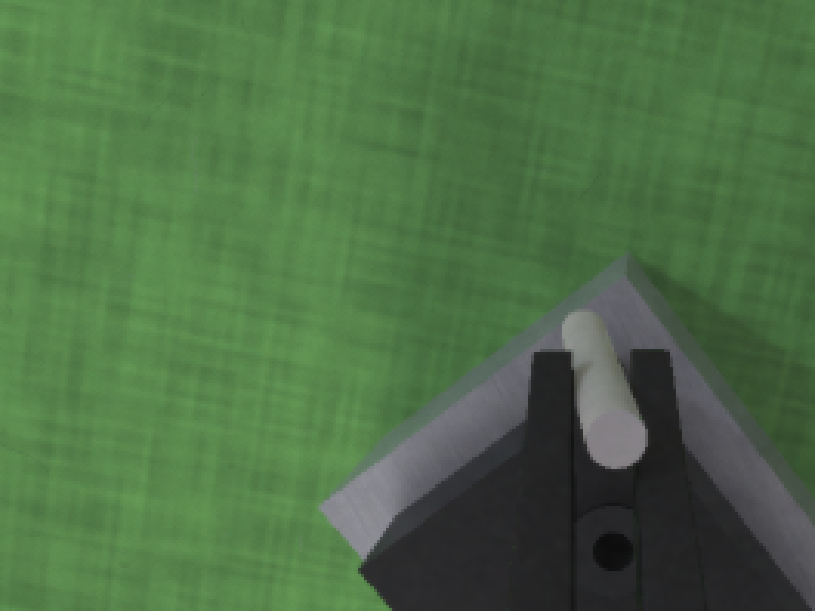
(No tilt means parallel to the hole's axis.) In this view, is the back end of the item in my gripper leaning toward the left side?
No
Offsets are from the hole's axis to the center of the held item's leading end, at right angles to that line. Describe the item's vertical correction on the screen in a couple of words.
Move it down
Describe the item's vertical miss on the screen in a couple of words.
Too far up
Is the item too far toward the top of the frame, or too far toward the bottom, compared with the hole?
Too far toward the top
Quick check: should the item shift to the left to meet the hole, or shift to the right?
It should shift to the right.
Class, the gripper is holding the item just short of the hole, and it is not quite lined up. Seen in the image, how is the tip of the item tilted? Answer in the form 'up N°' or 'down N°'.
up 4.7°
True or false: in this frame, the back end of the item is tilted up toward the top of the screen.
False
